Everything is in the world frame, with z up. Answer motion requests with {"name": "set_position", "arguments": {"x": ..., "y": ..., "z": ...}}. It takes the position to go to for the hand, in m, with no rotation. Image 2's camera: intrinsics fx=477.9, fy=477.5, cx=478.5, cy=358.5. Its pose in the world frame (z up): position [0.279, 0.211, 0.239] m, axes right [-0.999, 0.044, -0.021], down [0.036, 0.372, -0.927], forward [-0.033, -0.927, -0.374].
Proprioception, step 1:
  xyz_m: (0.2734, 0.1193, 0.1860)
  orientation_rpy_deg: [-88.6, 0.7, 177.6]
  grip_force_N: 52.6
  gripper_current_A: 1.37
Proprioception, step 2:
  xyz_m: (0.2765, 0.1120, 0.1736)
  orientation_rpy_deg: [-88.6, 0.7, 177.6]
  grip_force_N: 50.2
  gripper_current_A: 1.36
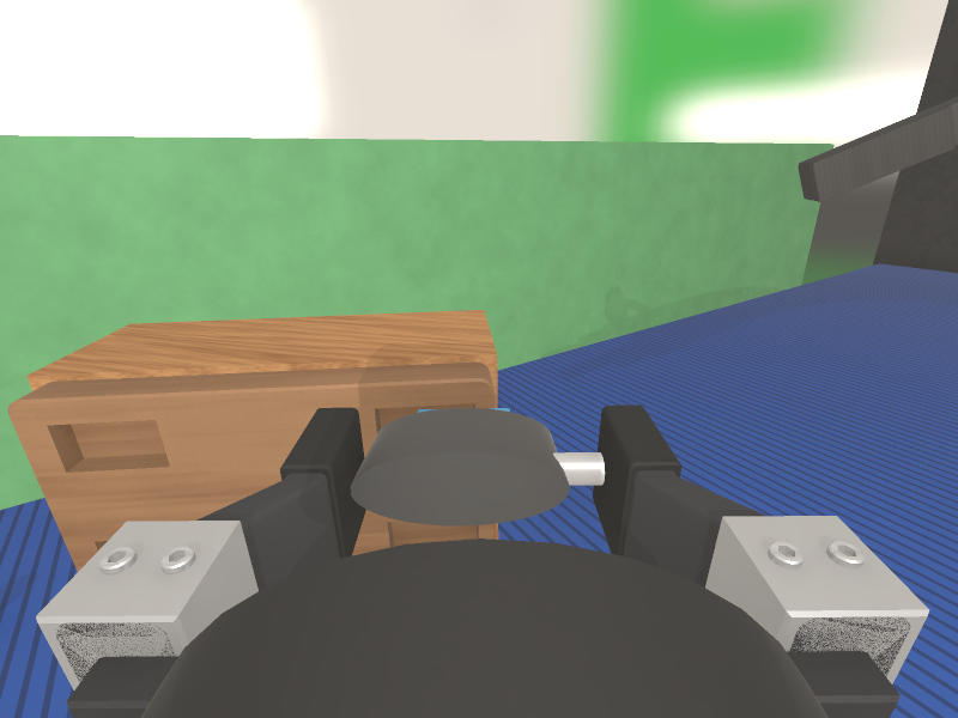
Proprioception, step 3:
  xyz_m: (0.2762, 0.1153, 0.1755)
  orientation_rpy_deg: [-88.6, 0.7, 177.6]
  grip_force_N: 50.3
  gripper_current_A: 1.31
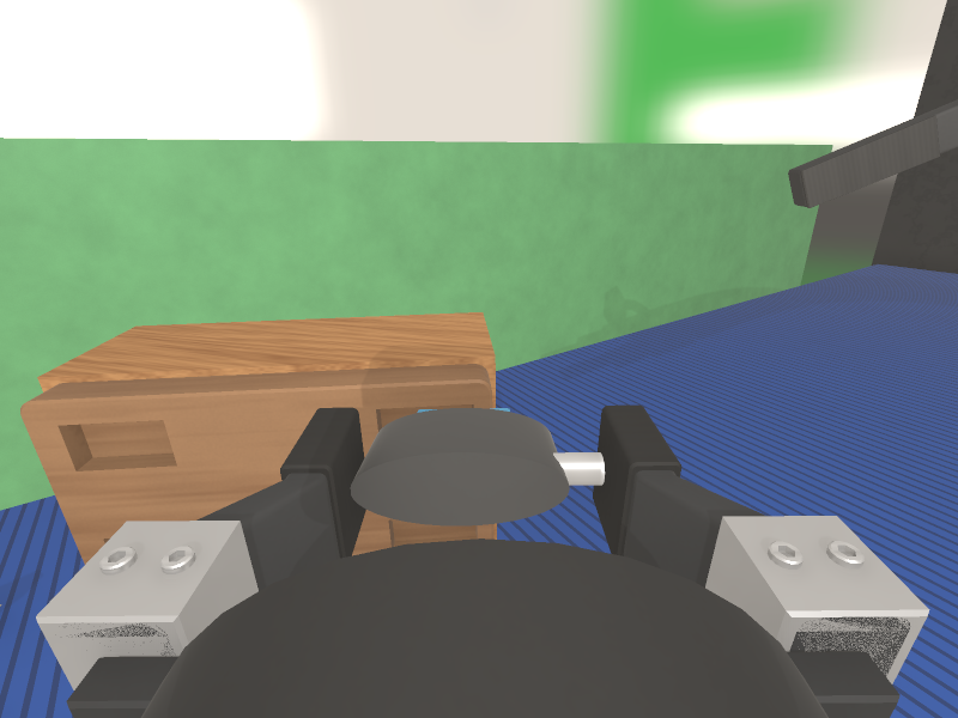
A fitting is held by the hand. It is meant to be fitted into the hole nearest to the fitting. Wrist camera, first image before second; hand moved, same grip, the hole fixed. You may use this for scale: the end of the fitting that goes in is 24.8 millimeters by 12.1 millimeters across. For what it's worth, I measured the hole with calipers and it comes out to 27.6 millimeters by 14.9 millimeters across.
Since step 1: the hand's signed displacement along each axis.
(0.0028, -0.0040, -0.0105)

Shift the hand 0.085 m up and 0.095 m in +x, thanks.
{"name": "set_position", "arguments": {"x": 0.3712, "y": 0.1153, "z": 0.2605}}
